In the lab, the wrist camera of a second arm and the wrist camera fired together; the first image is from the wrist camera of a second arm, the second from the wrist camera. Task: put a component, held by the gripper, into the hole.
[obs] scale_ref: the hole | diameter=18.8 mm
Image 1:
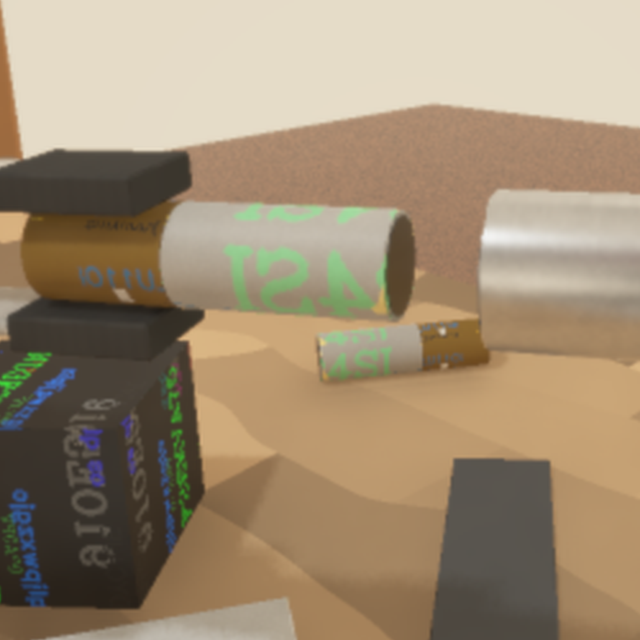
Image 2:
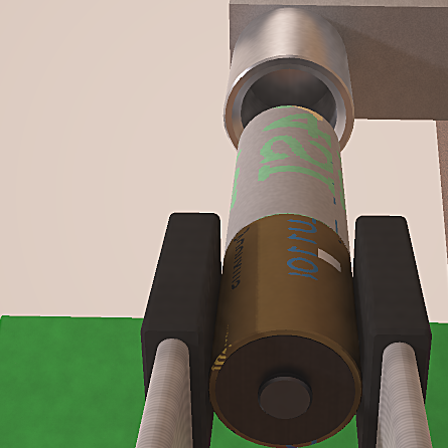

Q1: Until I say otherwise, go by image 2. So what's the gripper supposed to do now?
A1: It's lined up and straight, so push it straight in.
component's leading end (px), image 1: (401, 266)
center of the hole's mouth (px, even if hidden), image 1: (493, 270)
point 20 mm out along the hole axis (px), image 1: (372, 263)
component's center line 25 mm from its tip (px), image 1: (259, 258)
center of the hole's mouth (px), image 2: (288, 117)
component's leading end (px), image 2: (288, 152)
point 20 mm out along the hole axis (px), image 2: (288, 164)
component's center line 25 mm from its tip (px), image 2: (287, 222)
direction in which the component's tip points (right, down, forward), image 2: [0.01, -0.47, 0.88]
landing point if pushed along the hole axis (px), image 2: (289, 118)
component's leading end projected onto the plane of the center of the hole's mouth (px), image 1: (493, 270)
